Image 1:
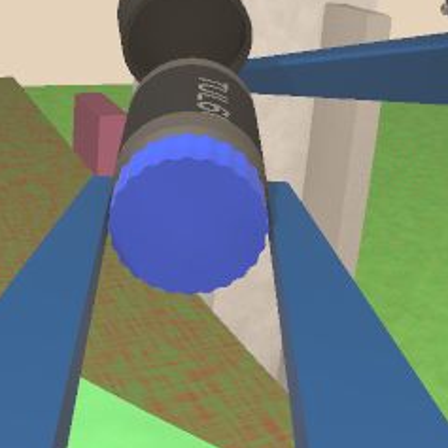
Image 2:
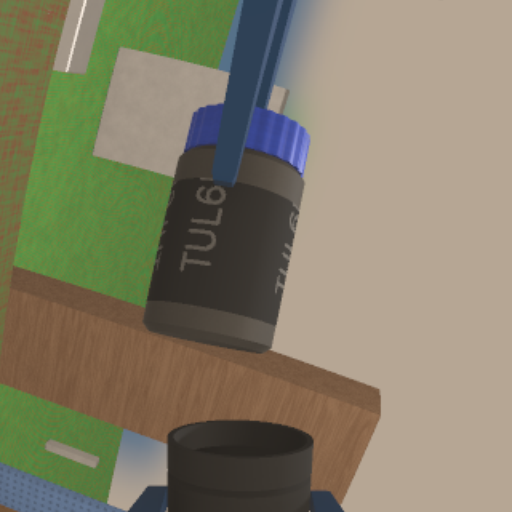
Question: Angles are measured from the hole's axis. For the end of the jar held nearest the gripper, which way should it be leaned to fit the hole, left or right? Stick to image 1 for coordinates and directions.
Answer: right
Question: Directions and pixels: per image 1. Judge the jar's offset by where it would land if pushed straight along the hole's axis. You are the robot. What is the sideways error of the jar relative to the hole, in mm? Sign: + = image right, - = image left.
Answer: -5 mm
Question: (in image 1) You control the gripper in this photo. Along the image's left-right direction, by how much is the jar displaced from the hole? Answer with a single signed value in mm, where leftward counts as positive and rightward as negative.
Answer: +5 mm
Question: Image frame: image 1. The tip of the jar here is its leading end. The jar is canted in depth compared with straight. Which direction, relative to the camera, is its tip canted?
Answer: Away from the camera
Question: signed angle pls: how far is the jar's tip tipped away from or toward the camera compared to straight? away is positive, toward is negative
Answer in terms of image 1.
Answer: +12°
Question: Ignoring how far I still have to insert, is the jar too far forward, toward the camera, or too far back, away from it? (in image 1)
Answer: It's too far back.
